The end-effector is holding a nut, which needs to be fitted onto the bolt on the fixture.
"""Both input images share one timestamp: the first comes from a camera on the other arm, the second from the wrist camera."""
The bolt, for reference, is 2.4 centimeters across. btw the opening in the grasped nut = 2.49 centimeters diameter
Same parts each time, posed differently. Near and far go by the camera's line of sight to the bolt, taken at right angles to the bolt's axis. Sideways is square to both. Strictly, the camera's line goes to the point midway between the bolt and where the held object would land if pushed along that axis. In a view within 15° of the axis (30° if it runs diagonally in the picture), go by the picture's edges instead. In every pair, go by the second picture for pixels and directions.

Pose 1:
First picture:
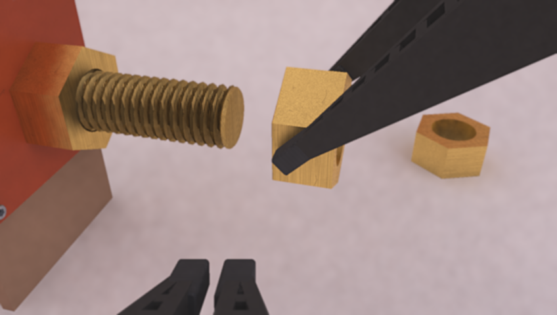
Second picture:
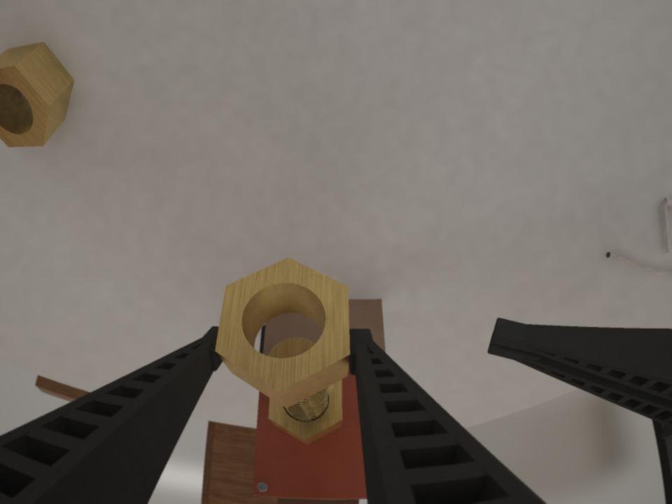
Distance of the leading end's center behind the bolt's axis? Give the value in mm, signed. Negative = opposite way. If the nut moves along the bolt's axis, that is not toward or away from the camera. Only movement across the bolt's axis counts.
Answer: -0.1
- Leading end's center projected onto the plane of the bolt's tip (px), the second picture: (295, 363)
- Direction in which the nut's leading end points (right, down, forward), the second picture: [0.00, 0.60, 0.80]

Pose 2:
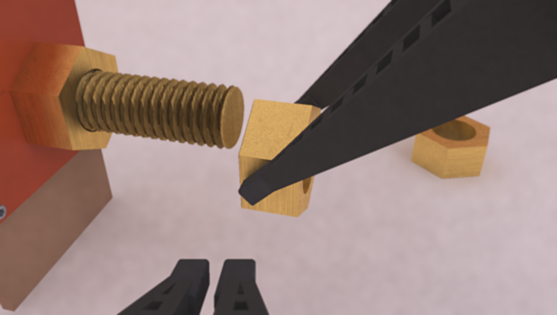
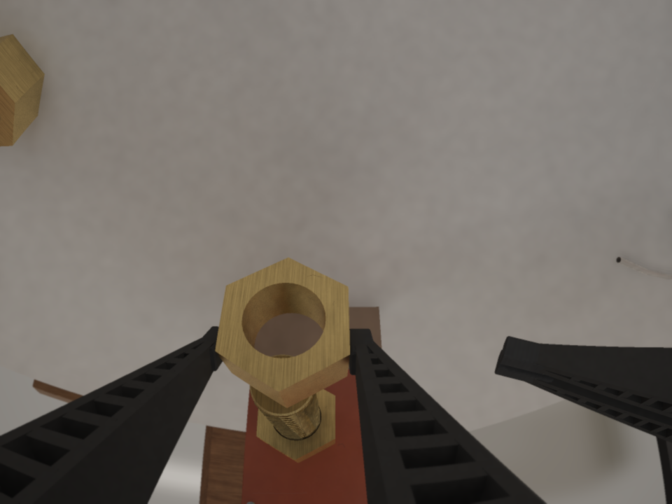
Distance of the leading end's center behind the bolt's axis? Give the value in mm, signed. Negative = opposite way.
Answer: +9.5
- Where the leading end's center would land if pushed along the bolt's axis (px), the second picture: (292, 354)
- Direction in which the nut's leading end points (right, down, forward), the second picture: [0.00, 0.60, 0.80]

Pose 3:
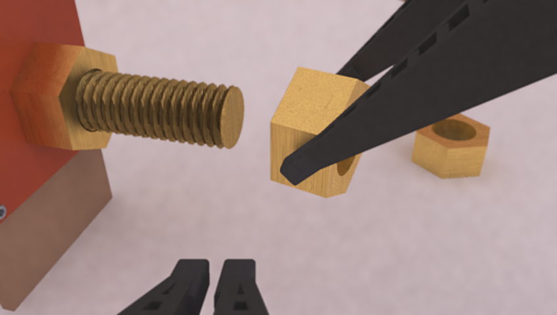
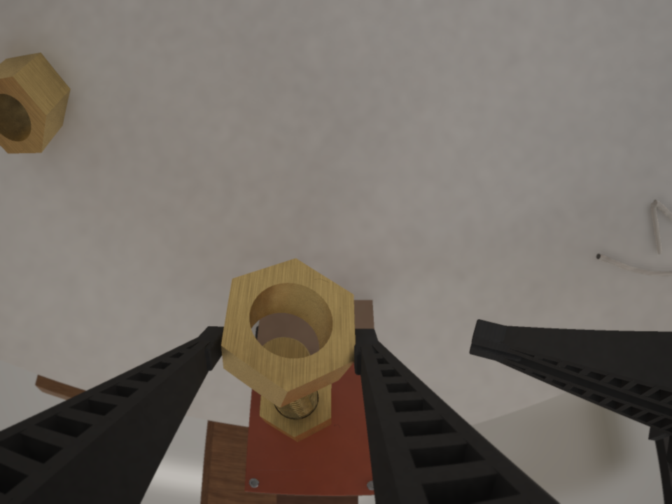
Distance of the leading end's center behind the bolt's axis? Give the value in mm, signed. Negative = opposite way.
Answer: -3.1
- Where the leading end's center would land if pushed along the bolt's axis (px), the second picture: (290, 367)
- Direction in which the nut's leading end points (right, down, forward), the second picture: [-0.23, 0.59, 0.77]

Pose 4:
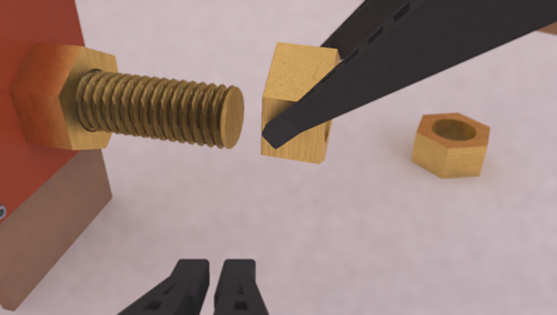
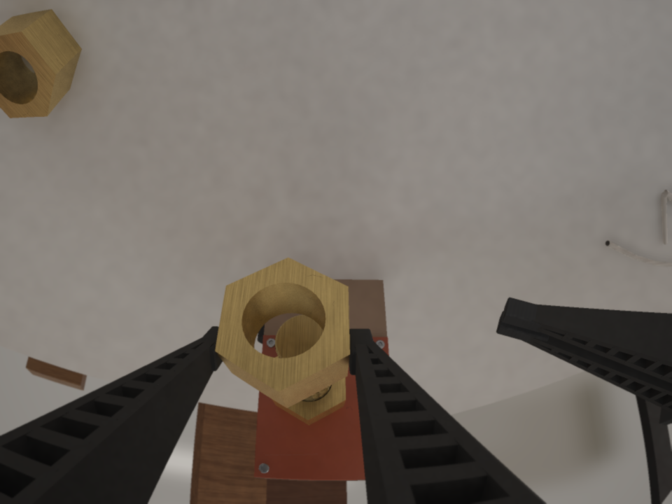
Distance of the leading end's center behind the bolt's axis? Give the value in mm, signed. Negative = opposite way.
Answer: -5.9
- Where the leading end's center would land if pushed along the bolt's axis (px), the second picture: (292, 357)
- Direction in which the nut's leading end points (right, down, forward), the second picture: [0.00, 0.60, 0.80]

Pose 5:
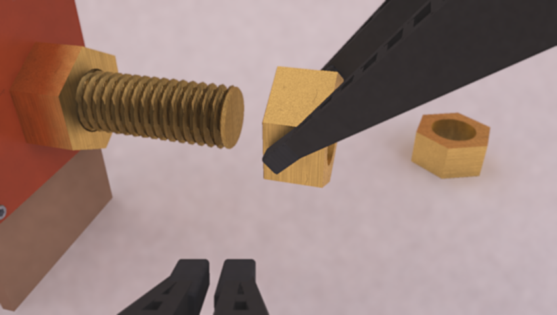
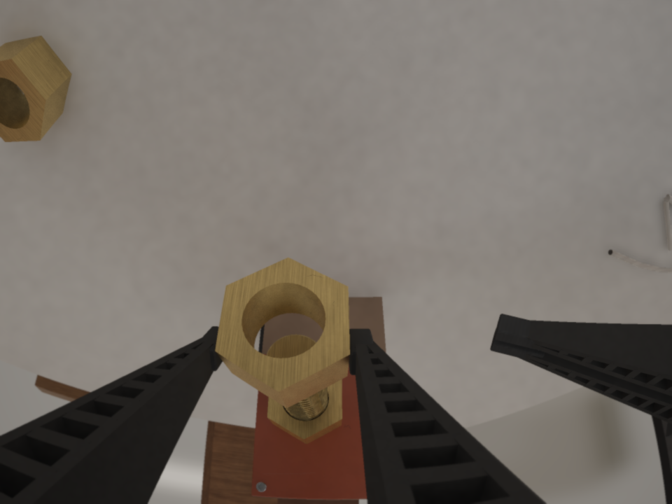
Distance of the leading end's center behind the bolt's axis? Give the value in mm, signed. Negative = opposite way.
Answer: 0.0
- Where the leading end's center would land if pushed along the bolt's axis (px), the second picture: (294, 361)
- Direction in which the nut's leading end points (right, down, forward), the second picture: [0.00, 0.60, 0.80]

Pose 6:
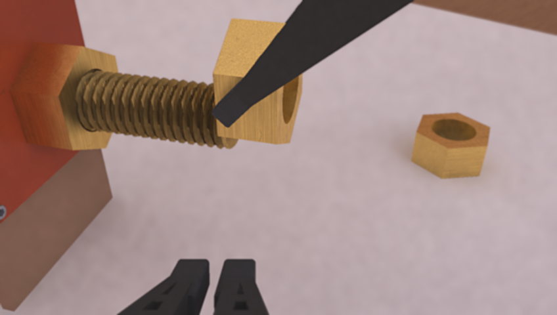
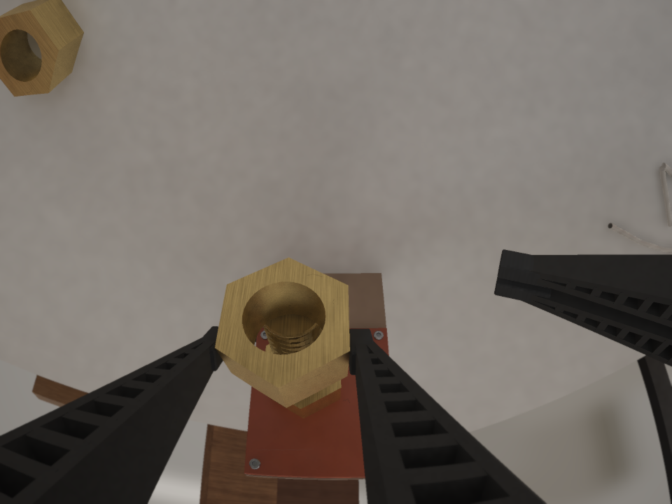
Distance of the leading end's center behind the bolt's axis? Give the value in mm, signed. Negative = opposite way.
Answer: -15.1
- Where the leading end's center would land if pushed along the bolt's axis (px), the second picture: (290, 346)
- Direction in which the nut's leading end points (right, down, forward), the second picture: [0.00, 0.64, 0.77]
